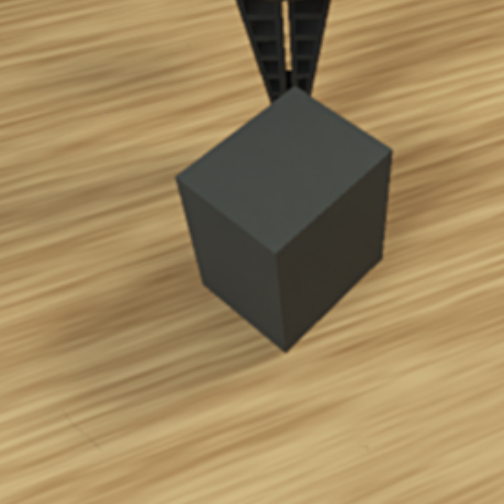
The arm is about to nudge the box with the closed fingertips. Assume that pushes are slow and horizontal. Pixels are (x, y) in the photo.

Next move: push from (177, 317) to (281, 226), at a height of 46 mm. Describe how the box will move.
It slides along with almost no turn.
